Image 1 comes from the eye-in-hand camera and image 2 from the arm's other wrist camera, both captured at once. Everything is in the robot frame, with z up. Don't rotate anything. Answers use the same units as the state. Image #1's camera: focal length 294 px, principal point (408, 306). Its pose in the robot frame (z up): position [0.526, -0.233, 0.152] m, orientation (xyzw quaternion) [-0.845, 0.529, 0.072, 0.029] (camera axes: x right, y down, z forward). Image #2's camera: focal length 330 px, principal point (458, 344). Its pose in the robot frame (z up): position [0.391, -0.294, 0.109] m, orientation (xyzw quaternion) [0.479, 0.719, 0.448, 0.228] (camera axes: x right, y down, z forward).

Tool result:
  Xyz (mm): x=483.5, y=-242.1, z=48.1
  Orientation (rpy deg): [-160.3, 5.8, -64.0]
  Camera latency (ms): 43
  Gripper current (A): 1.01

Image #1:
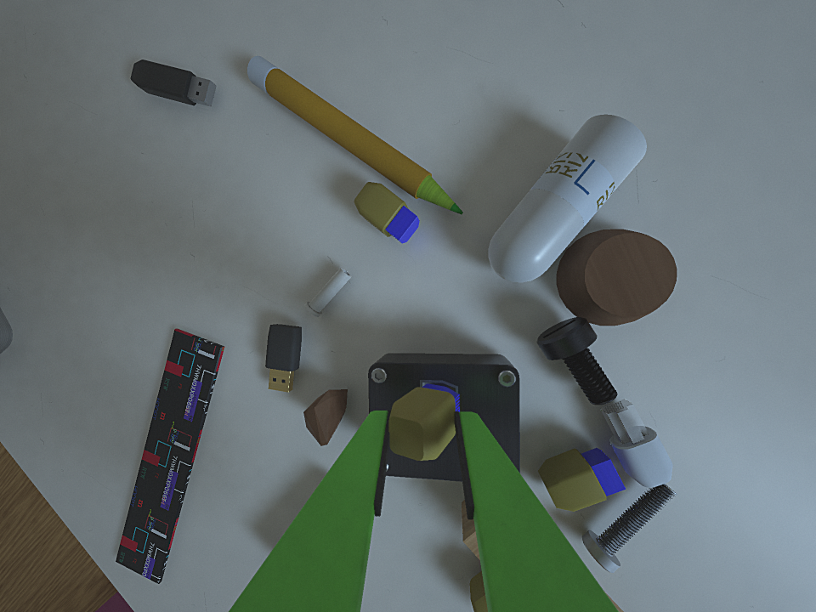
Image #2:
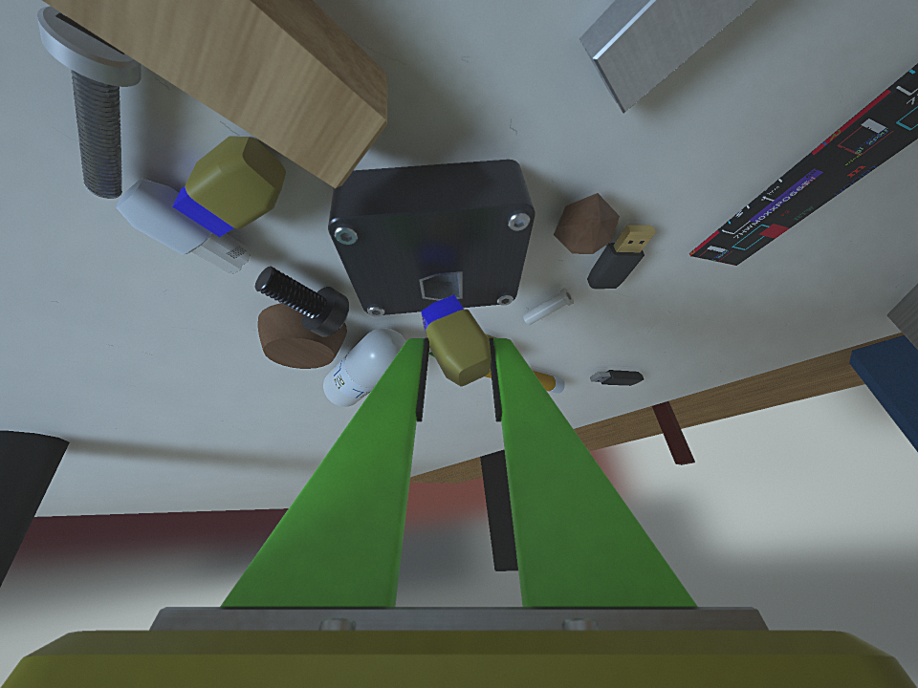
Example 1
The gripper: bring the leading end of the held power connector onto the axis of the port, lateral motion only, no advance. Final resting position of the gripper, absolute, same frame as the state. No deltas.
x=480.6, y=-241.1, z=48.1
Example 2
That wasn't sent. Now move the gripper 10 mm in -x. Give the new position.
x=473.5, y=-242.1, z=48.1
